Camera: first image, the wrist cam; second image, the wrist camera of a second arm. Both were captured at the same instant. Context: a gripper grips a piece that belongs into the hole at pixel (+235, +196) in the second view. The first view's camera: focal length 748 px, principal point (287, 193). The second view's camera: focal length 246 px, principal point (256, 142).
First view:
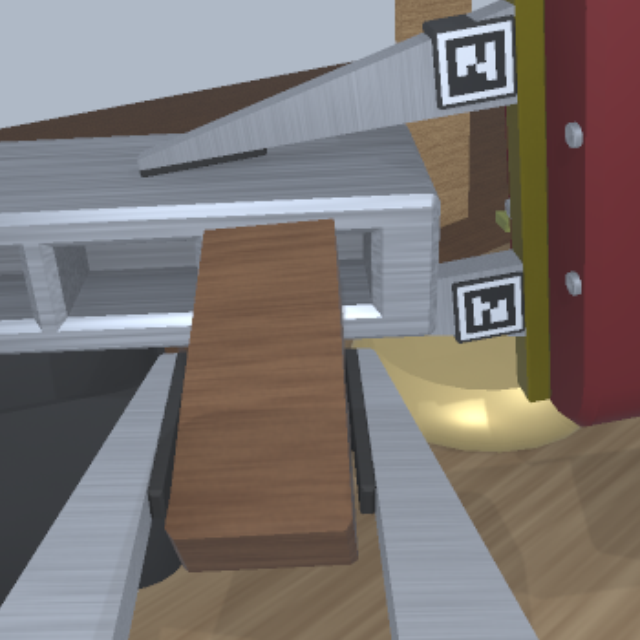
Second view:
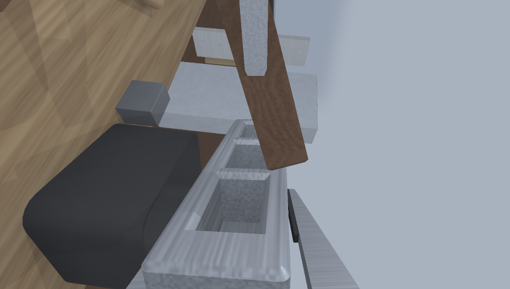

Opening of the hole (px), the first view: (302, 277)
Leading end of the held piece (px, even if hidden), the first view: (272, 243)
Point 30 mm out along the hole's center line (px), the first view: (305, 372)
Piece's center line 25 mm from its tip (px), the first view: (269, 360)
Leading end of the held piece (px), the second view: (285, 152)
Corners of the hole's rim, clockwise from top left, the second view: (219, 173), (265, 175), (258, 228), (194, 224)
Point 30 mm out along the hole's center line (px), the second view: (230, 99)
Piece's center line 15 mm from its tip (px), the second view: (272, 105)
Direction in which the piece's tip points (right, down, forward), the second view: [0.28, 0.91, 0.30]
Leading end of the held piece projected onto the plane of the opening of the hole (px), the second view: (284, 190)
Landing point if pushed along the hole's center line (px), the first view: (274, 210)

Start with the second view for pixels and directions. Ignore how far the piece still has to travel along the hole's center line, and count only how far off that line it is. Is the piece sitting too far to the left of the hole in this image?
No

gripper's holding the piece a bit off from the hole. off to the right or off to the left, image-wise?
to the right

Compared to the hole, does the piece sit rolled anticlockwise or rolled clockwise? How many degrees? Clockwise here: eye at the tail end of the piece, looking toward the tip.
Anticlockwise, 4°

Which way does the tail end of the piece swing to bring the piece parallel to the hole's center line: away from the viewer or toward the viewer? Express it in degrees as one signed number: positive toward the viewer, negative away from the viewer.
3

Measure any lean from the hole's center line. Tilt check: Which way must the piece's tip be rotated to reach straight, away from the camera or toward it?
The tip must be rotated 3° away from the camera.

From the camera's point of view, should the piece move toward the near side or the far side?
Toward the near side.

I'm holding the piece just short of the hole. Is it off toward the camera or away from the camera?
It's off away from the camera.

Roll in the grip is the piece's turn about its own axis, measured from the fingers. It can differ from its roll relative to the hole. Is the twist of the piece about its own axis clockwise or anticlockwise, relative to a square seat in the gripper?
Anticlockwise

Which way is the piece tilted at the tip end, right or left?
Right

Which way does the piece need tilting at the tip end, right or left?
Left

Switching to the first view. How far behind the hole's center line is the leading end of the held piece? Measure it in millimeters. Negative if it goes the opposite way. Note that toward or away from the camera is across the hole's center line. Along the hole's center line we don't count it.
-15

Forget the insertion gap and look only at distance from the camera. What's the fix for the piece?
Move it away from the camera.
